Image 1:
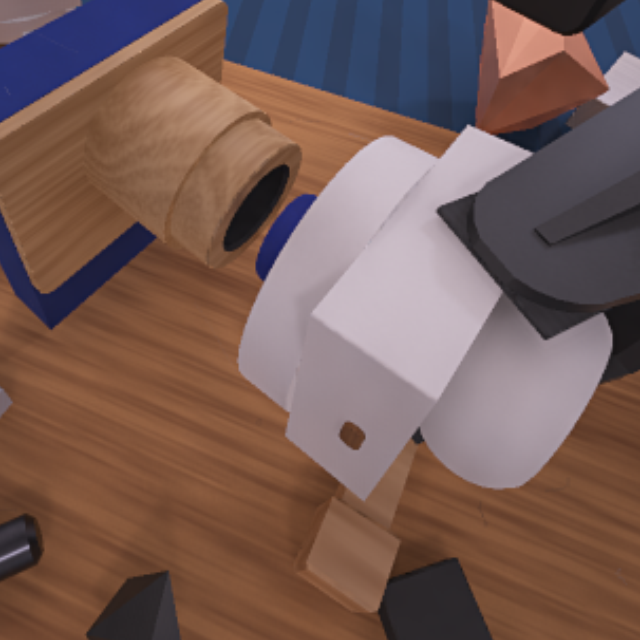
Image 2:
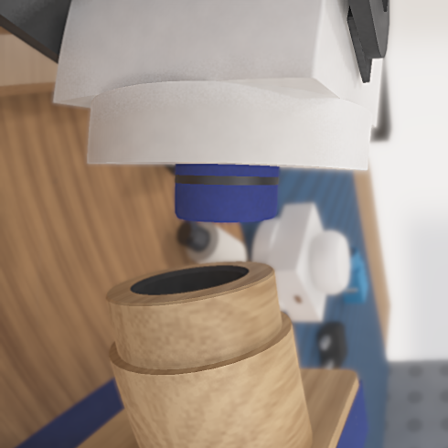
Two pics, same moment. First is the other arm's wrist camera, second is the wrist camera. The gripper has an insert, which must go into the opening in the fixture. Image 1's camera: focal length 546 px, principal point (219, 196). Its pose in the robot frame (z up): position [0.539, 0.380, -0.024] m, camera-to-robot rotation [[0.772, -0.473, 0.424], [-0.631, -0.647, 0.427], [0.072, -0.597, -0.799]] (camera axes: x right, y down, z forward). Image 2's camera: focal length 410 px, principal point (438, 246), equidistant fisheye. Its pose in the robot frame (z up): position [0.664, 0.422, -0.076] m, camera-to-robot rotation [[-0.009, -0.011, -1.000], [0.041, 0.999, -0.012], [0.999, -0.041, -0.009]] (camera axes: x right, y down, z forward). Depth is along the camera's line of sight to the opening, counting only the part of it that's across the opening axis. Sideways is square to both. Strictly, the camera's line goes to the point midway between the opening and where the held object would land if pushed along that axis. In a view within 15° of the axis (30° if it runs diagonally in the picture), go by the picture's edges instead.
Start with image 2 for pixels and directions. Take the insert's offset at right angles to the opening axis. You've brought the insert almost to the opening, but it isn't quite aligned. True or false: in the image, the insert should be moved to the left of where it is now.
True

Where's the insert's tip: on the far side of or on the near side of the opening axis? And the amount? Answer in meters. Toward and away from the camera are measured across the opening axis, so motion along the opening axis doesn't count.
0.0011 m to the far side

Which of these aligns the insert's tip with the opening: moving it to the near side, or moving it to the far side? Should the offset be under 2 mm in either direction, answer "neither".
neither

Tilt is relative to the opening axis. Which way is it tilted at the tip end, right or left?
left

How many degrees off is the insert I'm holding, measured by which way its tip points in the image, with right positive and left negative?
-6°
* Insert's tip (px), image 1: (284, 235)
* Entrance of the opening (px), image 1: (257, 208)
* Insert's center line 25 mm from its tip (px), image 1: (393, 303)
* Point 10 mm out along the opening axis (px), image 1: (292, 234)
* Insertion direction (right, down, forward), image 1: [-0.76, -0.55, 0.35]
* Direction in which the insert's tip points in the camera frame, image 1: [-0.76, -0.48, 0.44]
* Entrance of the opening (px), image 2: (189, 278)
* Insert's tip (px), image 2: (225, 216)
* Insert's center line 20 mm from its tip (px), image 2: (231, 112)
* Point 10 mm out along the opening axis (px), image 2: (182, 225)
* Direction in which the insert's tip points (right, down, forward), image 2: [-0.08, 0.98, 0.16]
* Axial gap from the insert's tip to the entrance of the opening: 0.0106 m
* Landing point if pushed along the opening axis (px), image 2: (231, 271)
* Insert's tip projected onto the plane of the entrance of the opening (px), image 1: (244, 206)
